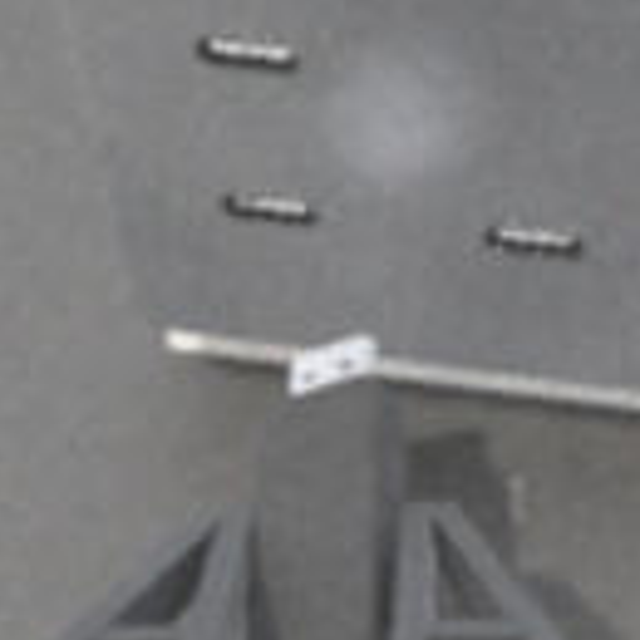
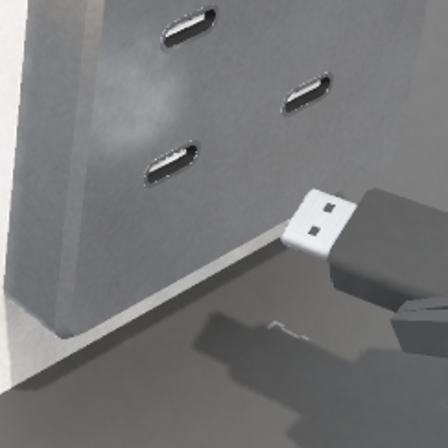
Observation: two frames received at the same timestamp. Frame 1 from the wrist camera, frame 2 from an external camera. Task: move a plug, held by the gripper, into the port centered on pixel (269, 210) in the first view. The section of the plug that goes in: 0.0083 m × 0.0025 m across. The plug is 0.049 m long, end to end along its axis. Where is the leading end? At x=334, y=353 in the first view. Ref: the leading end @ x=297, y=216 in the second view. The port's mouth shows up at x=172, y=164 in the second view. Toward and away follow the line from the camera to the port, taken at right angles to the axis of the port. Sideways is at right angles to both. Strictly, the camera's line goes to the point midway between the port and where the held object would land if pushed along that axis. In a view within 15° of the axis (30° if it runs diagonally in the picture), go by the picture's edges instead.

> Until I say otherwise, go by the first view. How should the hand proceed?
Swing the plug's rear end 9.3° to the left and 7.5° further from the camera, pivoting on its leading end. Twist it 23.1° clockwise, as seen from its rear end. Move the plug 9 mm to the left and 2 mm nearer to the camera. Then slide it straight in.
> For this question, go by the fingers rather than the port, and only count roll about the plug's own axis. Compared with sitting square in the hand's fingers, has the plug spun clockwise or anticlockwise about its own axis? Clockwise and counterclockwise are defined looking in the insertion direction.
anticlockwise
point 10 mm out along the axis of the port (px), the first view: x=243, y=291
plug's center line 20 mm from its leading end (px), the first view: x=327, y=522
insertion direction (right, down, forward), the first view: [0.17, -0.82, 0.55]
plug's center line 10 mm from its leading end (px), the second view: x=376, y=245
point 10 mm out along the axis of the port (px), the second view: x=236, y=204
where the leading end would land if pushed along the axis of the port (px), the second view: x=216, y=167
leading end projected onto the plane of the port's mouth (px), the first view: x=363, y=252
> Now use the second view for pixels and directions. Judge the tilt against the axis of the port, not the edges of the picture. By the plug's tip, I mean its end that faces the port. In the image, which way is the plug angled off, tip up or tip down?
Tip down
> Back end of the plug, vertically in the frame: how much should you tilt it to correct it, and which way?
10.7°, down
